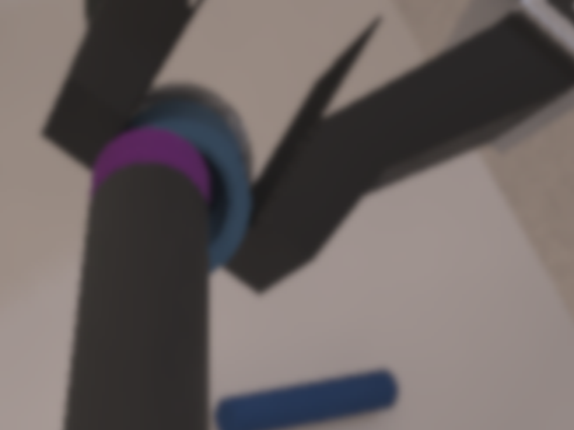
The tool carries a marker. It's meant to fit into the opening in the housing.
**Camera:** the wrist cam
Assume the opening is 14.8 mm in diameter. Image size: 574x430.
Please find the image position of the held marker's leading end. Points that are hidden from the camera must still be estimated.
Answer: (149, 183)

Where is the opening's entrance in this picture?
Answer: (171, 206)

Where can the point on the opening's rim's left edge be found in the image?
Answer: (115, 205)

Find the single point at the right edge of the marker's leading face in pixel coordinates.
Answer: (200, 183)

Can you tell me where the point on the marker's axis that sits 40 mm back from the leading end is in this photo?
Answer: (138, 384)

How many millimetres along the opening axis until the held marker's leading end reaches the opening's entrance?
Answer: Unclear when looking along the axis: roughly 0 to 18 mm. A look from the side would settle it.

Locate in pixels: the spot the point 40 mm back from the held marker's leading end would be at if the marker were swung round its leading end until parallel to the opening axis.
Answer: (133, 251)

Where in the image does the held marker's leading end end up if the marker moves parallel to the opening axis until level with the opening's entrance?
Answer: (153, 166)

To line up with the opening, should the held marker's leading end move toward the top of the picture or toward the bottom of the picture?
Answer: down

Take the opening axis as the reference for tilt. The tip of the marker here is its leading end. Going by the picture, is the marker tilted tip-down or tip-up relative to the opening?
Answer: tip-up
